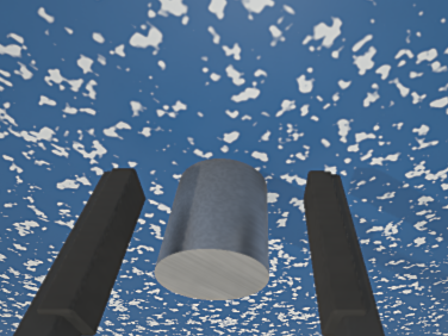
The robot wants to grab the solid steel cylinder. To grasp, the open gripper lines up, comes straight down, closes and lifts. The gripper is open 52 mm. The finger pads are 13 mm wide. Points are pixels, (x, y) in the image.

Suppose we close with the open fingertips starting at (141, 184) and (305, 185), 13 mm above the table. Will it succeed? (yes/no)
no
